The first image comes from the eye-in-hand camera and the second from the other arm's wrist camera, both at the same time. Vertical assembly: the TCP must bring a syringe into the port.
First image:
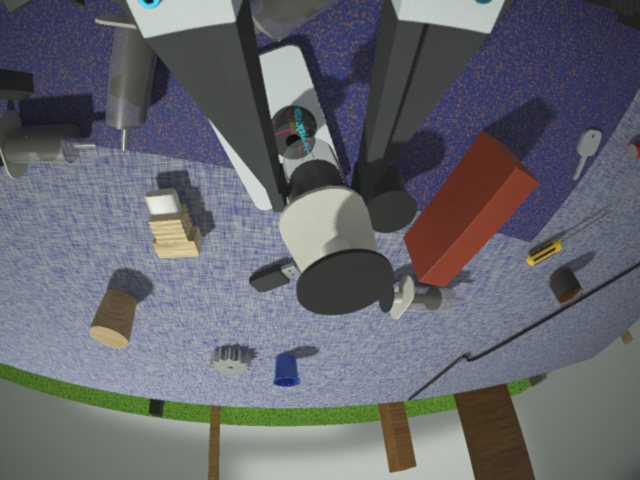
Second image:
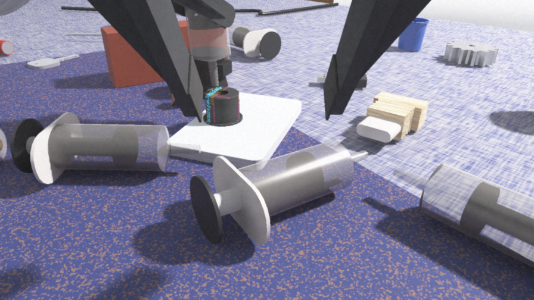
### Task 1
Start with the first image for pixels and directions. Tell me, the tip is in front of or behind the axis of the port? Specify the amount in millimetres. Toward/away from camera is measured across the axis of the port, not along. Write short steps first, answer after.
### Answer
The first image: tip at [303, 142], port at [293, 141]
The second image: tip at [215, 85], port at [221, 92]
Let g be the gap along the axis, d the offset away from the first image's camera, and s the offset to the right in the first image
s ≈ 4.6 mm
In the first image it looks 0.8 mm out along the axis: 0.45 g + 0.89 d - 0.03 s = 0.8
In the second image it looks 4.4 mm out along the axis: 0.94 g + 0.26 d + 0.23 s = 4.4
Solving: g = 3.8 mm, d = -0.9 mm
So: 0.9 mm in front

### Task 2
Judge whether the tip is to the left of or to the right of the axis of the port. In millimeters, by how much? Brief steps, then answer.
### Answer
Tip at [303, 142], port at [293, 141]
Gap along the axis ≈ 3.8 mm
Pushed straight in, it lands at [303, 139]
Its miss has a component of 9.3 px to the right
Scale that way ≈ 2.01 px/mm
Offset = 9.3 / 2.01 = 4.6 mm
So: 4.6 mm right

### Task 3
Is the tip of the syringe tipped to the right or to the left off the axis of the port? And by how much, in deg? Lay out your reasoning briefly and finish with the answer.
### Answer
Tip at [303, 142]
50 mm back along its center line: [321, 204]
If it were straight, that would be at [308, 205]
The difference has a component of 12.9 px to the right
At about 2.75 px/mm, that's 12.9 / 2.75 = 4.7 mm
Its rear end leans asin(4.7 / 50) = 5° that way, so its tip points to the left
So: 5° left
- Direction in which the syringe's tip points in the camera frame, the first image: [-0.18, -0.69, 0.70]
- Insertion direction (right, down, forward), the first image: [-0.09, -0.70, 0.71]
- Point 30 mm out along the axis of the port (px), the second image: [219, 44]
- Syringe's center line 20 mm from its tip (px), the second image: [211, 53]
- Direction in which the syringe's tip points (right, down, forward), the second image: [0.06, 0.90, 0.43]
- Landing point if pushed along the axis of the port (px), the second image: [215, 91]

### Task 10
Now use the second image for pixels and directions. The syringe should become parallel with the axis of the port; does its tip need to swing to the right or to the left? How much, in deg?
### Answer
4° left

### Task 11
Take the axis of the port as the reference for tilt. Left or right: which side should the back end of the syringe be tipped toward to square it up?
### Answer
Right
